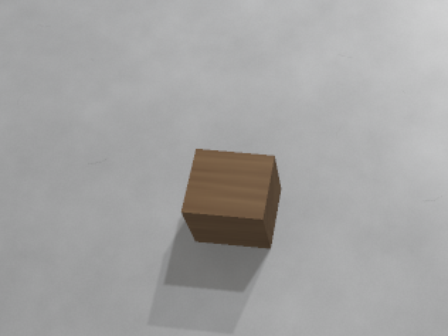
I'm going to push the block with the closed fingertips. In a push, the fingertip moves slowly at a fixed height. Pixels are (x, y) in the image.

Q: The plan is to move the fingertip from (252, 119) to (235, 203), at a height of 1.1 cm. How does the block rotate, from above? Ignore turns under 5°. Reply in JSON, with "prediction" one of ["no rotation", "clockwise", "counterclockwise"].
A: {"prediction": "no rotation"}
